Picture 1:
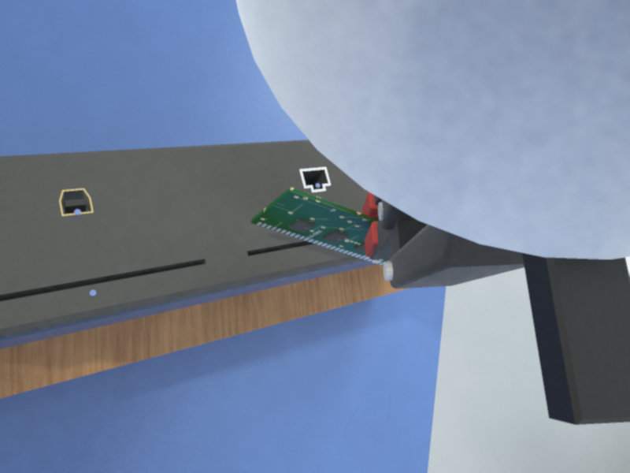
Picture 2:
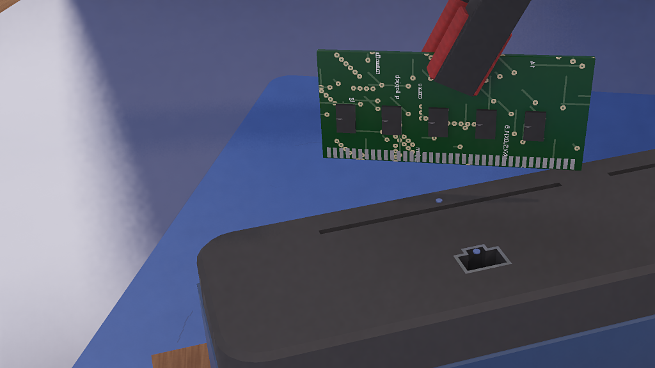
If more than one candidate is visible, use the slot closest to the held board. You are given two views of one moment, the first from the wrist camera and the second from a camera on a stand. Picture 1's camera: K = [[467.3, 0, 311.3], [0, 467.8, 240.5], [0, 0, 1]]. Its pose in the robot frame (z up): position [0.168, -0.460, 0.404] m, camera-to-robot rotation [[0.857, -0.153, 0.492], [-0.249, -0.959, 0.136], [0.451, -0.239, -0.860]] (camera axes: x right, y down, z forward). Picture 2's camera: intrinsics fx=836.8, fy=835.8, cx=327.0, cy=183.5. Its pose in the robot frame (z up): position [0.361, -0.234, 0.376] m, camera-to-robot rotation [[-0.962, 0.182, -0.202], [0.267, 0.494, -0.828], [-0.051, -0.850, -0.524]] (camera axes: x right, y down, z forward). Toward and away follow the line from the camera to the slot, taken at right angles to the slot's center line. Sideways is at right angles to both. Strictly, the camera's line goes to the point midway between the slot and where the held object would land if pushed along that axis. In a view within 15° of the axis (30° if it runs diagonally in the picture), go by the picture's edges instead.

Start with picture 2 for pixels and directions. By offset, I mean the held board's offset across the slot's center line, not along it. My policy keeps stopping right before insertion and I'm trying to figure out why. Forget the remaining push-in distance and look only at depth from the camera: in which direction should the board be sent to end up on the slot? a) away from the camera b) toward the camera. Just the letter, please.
b

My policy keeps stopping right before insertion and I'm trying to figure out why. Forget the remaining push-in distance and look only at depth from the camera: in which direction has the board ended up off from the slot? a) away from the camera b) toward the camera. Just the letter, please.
a

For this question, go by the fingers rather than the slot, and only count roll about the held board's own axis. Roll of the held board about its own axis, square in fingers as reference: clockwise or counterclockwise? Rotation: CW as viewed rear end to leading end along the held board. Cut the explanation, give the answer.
Clockwise

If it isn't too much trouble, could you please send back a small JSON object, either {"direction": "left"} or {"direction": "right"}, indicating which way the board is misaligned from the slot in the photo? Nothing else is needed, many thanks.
{"direction": "right"}

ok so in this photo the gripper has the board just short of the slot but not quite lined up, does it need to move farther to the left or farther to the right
farther to the left

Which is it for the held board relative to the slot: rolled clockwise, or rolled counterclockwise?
Clockwise

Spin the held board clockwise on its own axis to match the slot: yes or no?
No
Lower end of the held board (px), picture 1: [340, 250]
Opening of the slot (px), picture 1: [331, 238]
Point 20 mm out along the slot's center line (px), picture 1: [356, 226]
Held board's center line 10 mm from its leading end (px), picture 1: [353, 244]
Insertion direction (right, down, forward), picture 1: [-0.45, 0.24, 0.86]
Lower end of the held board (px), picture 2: [448, 163]
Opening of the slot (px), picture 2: [443, 207]
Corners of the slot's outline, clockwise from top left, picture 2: [322, 229], [555, 183], [558, 186], [324, 233]
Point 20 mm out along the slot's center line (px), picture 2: [445, 150]
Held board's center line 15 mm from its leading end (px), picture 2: [450, 119]
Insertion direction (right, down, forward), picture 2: [0.05, 0.85, 0.52]
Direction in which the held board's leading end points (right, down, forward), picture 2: [0.05, 0.85, 0.52]
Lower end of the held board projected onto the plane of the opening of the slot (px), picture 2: [447, 193]
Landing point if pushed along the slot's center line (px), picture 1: [327, 256]

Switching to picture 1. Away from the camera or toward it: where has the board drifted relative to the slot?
Toward it

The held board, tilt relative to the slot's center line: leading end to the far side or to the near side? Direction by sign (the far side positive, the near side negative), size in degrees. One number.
0.0
